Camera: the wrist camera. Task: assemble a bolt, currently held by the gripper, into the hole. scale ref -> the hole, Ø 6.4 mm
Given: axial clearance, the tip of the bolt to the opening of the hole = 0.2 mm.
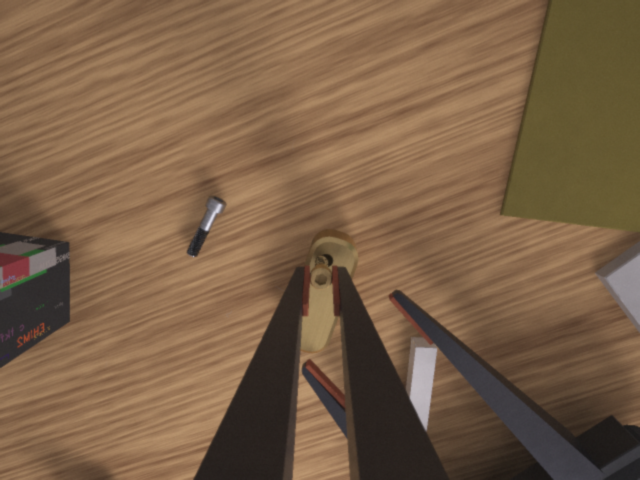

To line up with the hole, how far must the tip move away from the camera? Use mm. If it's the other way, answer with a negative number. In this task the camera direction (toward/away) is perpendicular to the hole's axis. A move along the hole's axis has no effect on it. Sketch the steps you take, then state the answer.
Tip at [321, 261], hole at [326, 260]
Gap along the axis ≈ 0.2 mm
Pushed straight in, it lands at [321, 261]
Its miss has a component of 1.5 px farther from the camera
Scale that way ≈ 2.09 px/mm
Offset = 1.5 / 2.09 = 0.7 mm
Answer: -0.7

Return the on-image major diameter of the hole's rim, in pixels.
14 px

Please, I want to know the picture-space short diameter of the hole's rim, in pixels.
13 px

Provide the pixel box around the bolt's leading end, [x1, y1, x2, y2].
[314, 255, 327, 267]

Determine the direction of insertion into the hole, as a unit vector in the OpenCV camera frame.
[0.03, -0.23, 0.97]

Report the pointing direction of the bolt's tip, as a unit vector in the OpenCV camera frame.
[0.00, -0.25, 0.97]

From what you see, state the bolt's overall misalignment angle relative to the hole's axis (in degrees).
2°

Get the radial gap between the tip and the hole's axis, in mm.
2.5 mm
